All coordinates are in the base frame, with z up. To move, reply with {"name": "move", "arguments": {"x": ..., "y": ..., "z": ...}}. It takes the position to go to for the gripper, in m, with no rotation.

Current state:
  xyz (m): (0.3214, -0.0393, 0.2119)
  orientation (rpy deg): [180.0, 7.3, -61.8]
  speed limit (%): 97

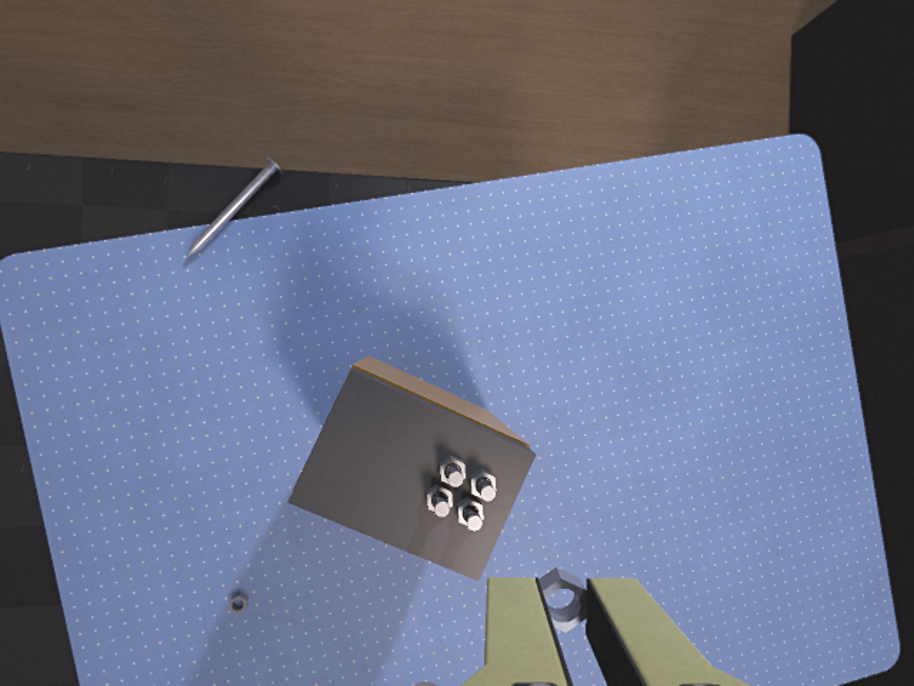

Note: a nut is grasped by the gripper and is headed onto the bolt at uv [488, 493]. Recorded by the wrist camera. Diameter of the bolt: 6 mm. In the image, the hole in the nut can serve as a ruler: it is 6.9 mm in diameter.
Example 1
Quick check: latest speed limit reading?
97%
